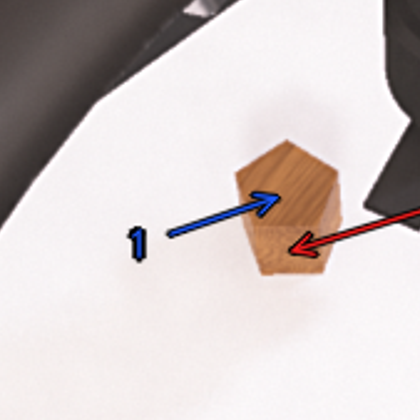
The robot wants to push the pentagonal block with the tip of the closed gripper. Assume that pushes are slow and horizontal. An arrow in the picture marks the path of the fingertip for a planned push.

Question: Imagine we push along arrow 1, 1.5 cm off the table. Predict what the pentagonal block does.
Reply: It slides, and turns clockwise by about 45° (seen from above).
